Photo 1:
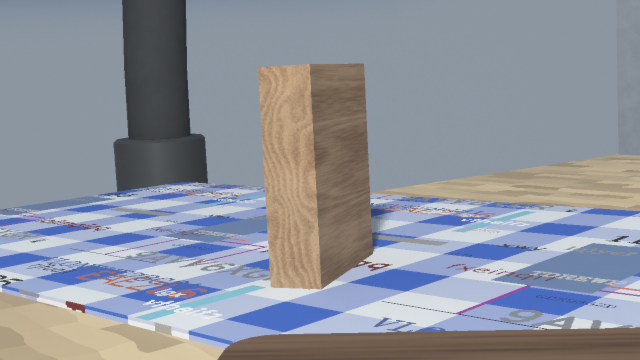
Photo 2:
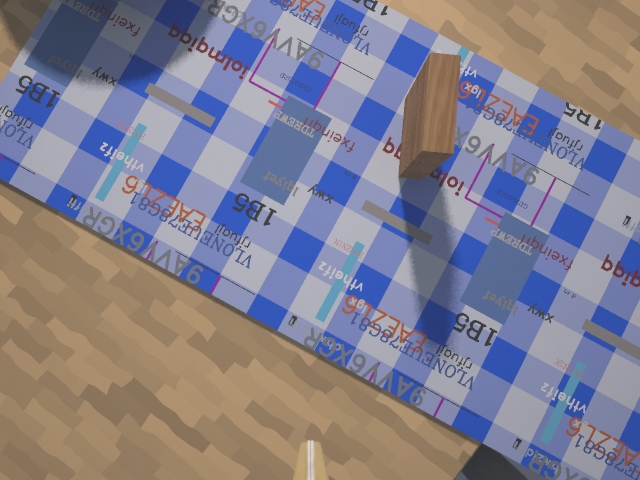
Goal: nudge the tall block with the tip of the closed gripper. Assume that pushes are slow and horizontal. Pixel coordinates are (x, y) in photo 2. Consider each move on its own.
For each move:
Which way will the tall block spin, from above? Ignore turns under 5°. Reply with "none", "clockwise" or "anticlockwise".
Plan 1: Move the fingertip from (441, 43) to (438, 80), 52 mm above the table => none
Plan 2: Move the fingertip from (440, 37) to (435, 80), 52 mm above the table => none
